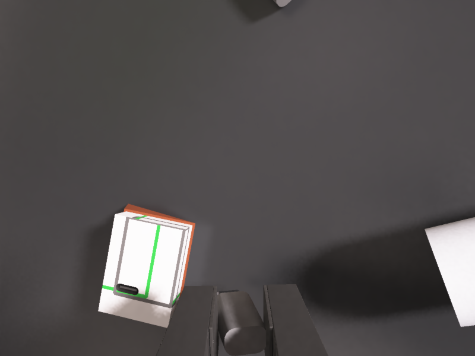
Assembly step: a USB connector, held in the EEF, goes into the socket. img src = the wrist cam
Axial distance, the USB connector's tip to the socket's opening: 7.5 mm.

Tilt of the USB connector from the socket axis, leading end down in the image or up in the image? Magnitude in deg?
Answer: up, 5°
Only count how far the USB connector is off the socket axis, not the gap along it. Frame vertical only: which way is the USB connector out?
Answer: Toward the top
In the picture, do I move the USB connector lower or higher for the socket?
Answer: Move it lower in the picture.
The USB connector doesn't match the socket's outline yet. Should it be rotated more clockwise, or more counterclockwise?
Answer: It should be rotated more clockwise.
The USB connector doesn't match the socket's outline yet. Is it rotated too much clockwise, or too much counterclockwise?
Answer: It's rotated too much counterclockwise.
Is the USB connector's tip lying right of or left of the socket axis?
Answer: right
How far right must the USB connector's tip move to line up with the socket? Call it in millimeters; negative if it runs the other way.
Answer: -38.5
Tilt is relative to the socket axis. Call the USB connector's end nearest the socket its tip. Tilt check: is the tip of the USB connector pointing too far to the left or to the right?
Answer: left
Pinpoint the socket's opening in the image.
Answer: [127, 289]
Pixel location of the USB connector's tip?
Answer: [228, 293]
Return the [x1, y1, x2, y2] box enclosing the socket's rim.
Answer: [115, 283, 138, 295]
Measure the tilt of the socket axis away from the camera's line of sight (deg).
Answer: 30°
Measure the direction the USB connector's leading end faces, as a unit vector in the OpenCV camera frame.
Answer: [-0.19, -0.10, 0.98]
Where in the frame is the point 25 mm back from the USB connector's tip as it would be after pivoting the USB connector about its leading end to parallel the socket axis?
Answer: [214, 327]
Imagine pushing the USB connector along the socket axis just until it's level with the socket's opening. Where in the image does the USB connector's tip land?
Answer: [231, 286]
